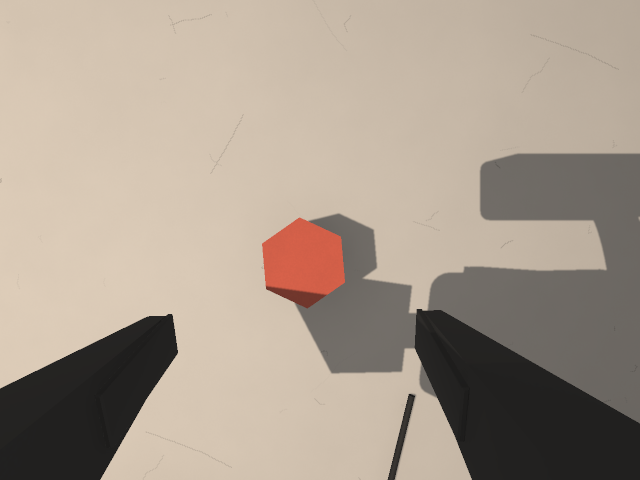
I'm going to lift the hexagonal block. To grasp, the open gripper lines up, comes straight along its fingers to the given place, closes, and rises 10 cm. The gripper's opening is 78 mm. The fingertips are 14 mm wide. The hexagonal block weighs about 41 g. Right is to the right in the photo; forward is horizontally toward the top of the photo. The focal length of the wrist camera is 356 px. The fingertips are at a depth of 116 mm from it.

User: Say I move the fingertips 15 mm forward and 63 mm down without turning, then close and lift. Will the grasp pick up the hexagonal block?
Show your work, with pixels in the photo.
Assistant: Open fingertips: [227, 271] and [382, 267]
Their height above the table: 22 mm
Way in: clear.
The fingers overlap it by 22 mm from their tips.
Width at the pads: 35 mm
Once gripped, the pads press on it head-on.
Weight: about 41 g
Center of mass: [305, 260]
The pads can hold that.
Answer: Yes.
